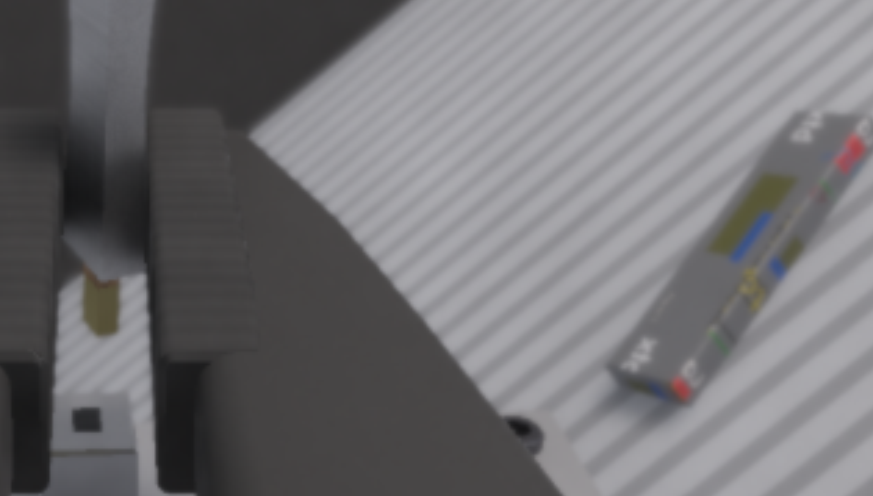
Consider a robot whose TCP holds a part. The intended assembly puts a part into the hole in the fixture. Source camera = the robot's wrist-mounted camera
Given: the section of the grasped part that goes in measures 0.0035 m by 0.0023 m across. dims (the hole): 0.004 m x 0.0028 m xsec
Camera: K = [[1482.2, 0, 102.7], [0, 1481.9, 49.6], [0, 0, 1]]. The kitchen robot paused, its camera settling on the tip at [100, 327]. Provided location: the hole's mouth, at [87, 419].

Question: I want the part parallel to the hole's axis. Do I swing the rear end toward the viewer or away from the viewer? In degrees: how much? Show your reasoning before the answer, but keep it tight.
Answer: If it were straight, the part would be seen about 60° from end-on
It's seen about 61° from end-on
Its rear end leans 61 - 60 = 1° away from the viewer, so its tip points toward the viewer
So: Toward, 1 deg
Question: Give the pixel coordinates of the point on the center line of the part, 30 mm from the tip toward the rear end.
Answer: [109, 16]
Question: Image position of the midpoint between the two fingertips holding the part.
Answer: [103, 162]
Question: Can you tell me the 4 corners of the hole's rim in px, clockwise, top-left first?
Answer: [71, 408], [100, 407], [103, 431], [73, 432]
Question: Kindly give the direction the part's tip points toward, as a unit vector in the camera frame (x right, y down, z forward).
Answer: [-0.03, 0.95, 0.32]
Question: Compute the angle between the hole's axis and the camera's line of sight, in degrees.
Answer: 56 deg
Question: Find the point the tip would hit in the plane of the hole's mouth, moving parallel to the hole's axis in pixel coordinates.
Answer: [99, 418]
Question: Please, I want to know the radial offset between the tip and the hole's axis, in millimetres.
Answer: 1.2 mm
